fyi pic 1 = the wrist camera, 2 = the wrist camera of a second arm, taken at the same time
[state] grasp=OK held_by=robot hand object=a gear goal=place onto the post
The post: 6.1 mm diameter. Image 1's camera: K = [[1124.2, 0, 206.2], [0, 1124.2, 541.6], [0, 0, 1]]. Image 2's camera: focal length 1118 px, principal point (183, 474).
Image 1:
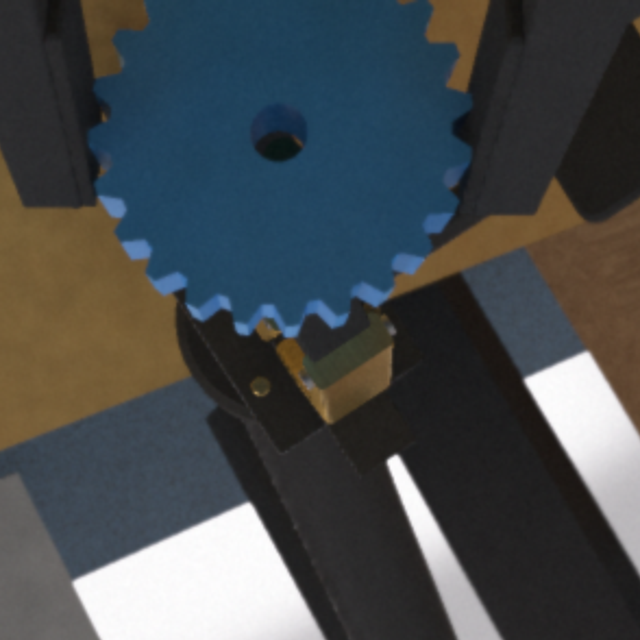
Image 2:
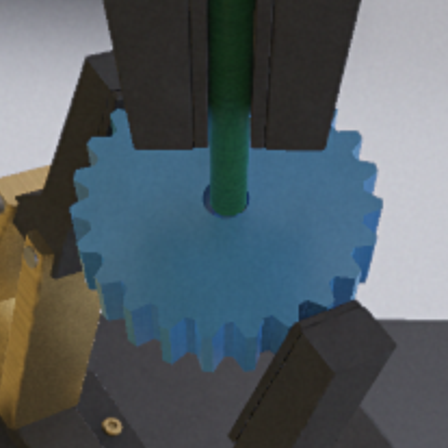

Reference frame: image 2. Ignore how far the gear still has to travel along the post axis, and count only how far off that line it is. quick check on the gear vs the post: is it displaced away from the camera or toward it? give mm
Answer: away from the camera, 1 mm

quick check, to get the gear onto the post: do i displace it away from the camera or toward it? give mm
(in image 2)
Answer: toward the camera, 1 mm
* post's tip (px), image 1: (284, 158)
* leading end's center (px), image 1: (278, 158)
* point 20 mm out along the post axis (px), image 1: (285, 115)
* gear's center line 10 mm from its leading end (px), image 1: (278, 138)
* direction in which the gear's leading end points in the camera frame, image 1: [0.06, -0.07, 1.00]
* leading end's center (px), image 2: (225, 197)
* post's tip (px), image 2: (228, 200)
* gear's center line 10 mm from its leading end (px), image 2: (225, 230)
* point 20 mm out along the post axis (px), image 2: (227, 262)
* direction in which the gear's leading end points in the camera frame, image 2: [-0.03, -0.34, -0.94]
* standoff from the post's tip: 0 mm
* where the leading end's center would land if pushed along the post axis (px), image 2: (225, 197)
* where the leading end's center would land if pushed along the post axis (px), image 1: (278, 158)
